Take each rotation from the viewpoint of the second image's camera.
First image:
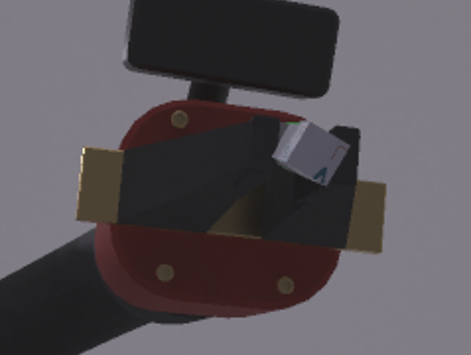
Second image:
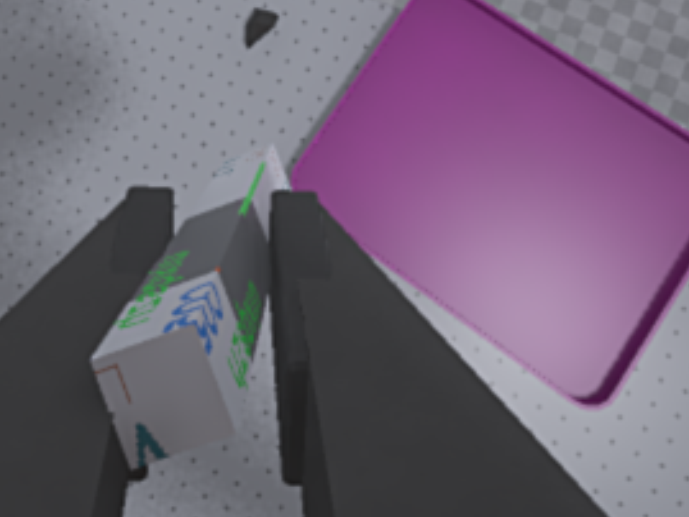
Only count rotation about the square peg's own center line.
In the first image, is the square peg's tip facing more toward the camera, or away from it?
Toward
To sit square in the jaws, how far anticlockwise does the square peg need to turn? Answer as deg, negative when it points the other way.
-23
